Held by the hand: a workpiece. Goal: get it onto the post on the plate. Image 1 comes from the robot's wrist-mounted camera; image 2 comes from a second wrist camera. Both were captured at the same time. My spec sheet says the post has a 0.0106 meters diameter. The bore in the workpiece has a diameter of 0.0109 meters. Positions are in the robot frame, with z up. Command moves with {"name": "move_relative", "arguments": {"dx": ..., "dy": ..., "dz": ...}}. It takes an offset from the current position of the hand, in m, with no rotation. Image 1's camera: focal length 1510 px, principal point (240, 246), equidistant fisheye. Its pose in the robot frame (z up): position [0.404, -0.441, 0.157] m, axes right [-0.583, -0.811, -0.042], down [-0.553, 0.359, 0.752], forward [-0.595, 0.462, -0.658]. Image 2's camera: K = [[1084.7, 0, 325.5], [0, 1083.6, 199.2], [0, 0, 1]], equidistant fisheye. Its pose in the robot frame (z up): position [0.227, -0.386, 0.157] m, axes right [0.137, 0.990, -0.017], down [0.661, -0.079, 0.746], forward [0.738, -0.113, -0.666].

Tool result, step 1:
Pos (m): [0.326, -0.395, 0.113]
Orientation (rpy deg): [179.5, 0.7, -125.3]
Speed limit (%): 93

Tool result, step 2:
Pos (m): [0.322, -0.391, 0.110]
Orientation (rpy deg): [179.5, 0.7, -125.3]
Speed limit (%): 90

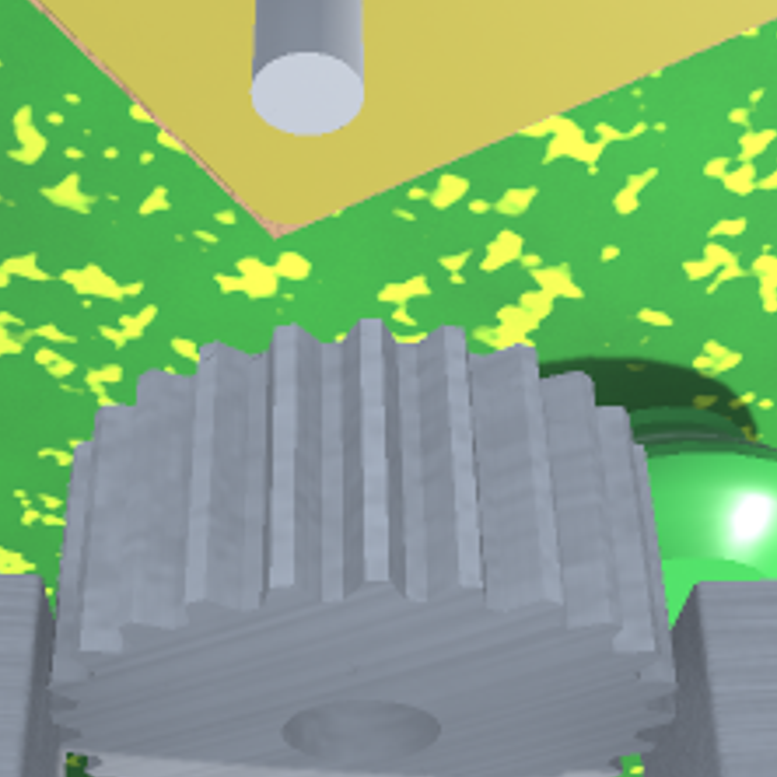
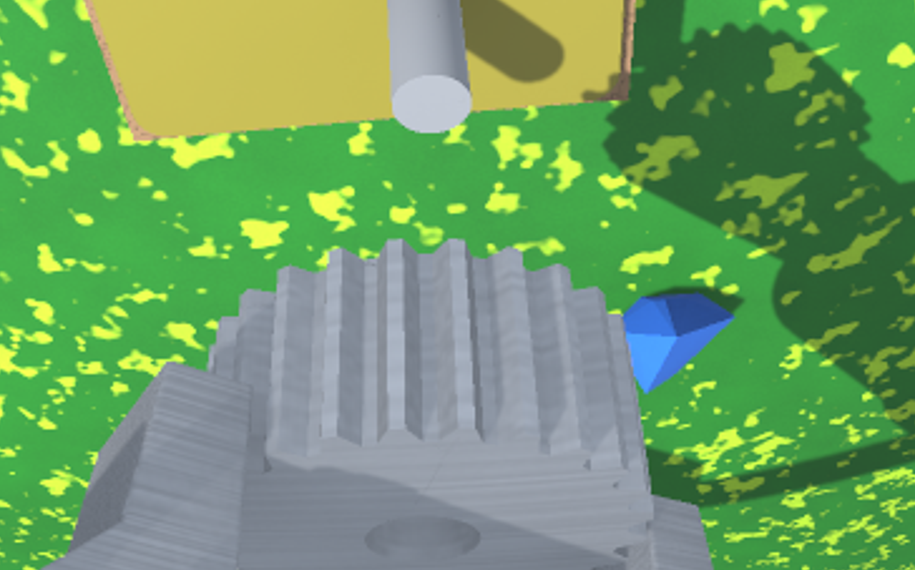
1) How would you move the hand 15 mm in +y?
{"name": "move_relative", "arguments": {"dx": 0.000, "dy": 0.015, "dz": 0.000}}

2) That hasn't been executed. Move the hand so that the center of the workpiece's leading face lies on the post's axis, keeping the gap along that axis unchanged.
{"name": "move_relative", "arguments": {"dx": 0.003, "dy": 0.003, "dz": 0.000}}
